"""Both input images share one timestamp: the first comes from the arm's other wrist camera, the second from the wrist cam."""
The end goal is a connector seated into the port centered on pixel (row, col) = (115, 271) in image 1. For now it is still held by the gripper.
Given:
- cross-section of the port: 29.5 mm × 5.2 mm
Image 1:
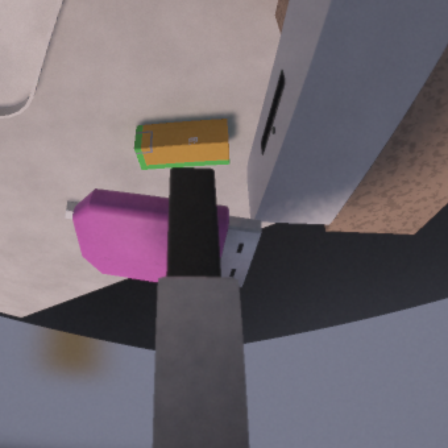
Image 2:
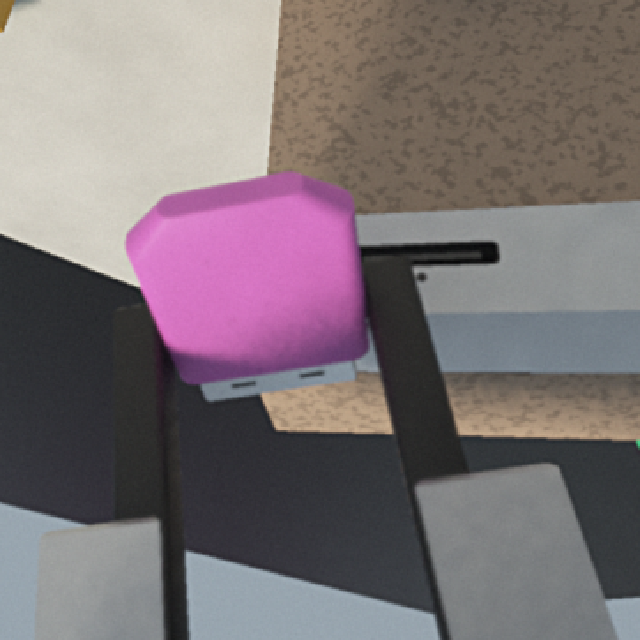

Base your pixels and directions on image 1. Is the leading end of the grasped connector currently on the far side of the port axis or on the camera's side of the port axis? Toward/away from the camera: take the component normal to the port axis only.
far side
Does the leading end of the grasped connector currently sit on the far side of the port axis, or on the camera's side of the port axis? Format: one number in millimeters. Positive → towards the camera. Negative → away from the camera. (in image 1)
-5.6
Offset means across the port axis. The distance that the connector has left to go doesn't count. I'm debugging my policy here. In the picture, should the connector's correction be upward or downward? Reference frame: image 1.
Upward
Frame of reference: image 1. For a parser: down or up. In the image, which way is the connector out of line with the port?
down
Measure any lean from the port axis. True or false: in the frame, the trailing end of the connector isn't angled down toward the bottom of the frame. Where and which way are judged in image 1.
True
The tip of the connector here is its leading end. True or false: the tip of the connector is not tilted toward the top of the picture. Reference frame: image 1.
True
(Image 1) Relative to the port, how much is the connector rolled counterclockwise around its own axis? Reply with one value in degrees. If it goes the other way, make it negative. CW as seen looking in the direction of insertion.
11
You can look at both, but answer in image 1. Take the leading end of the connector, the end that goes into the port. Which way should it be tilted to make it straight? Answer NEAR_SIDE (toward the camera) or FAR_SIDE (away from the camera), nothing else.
FAR_SIDE
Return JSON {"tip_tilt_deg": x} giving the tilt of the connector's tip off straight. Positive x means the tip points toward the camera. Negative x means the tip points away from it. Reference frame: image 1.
{"tip_tilt_deg": 4}
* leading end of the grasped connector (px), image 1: [251, 256]
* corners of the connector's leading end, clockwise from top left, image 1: [262, 218], [261, 232], [241, 288], [242, 276]
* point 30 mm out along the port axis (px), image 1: [159, 110]
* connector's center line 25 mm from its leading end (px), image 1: [164, 244]
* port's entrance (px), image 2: [420, 255]
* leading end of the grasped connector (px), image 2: [279, 381]
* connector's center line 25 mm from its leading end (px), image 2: [257, 301]
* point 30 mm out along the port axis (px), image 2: [417, 161]
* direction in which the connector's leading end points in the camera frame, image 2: [0.24, 0.67, 0.71]
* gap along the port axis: 3.4 mm
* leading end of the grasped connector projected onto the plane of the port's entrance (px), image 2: [282, 388]
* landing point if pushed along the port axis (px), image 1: [262, 256]
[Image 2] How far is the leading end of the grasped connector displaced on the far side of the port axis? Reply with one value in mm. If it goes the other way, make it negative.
-25.1
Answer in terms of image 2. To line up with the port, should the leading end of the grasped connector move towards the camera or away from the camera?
away
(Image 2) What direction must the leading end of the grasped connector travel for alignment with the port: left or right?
right
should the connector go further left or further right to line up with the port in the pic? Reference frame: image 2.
further right
